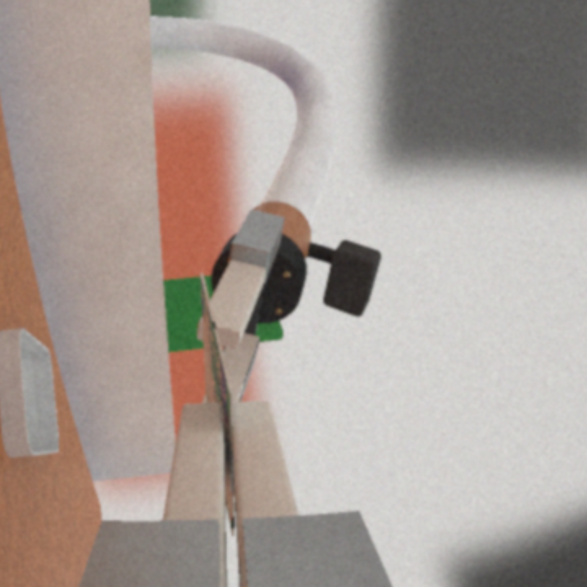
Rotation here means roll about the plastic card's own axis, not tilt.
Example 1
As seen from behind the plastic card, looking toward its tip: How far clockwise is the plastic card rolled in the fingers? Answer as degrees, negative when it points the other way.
1

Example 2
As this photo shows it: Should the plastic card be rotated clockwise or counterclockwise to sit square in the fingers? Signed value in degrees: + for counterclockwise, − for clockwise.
1

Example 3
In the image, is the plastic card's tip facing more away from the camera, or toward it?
Away
